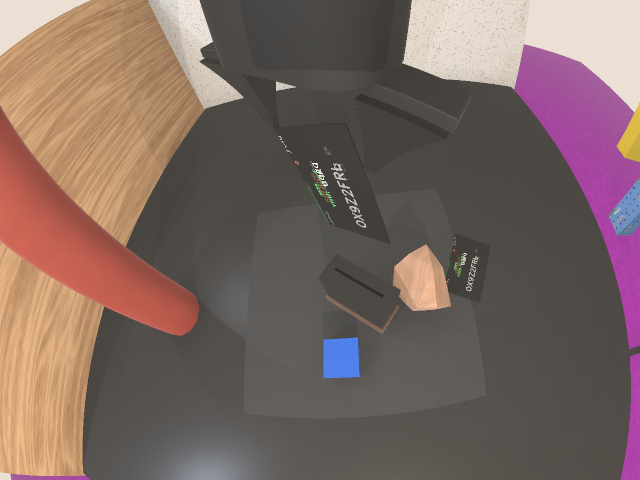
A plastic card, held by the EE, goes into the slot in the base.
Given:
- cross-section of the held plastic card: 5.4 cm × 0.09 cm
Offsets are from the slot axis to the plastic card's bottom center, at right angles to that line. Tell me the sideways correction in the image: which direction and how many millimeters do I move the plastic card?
Left, 6 mm

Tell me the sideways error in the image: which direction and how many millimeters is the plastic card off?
Right, 6 mm

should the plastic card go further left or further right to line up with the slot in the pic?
further left

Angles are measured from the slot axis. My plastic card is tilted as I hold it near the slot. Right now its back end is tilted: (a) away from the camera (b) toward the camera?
a

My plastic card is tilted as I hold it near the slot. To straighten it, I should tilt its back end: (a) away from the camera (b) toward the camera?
b

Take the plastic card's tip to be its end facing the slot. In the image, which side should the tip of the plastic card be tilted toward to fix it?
Left

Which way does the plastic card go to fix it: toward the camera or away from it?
Toward the camera, 6 mm.
